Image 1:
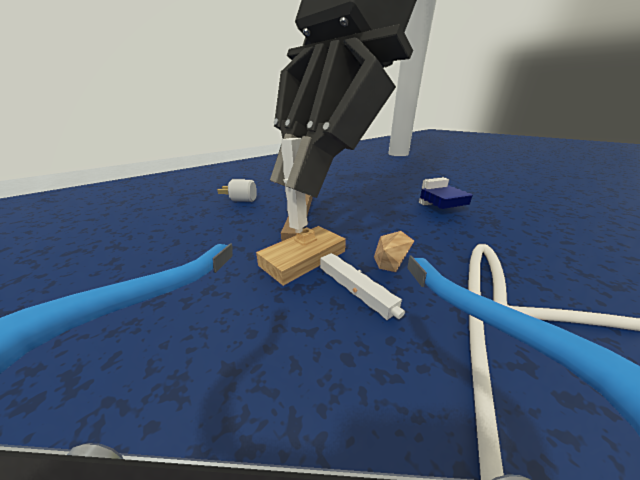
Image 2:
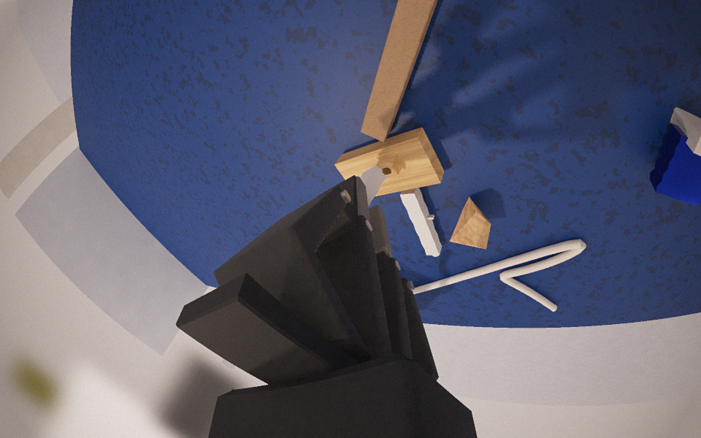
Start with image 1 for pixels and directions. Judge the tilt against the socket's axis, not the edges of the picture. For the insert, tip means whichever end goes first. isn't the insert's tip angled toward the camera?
yes

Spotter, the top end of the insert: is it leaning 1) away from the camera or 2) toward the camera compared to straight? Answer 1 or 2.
1

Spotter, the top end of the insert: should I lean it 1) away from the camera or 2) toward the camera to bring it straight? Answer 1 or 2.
2

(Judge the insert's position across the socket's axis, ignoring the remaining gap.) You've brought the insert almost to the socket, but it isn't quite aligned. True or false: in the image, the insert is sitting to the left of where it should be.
True
